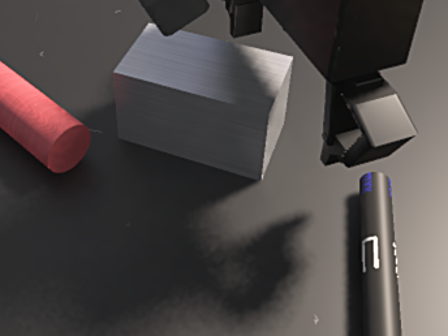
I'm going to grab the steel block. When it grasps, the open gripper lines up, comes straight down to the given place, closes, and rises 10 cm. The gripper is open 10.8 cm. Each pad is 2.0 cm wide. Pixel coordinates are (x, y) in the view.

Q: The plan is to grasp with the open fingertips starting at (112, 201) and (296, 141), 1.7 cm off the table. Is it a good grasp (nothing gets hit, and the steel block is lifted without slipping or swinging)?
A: No.
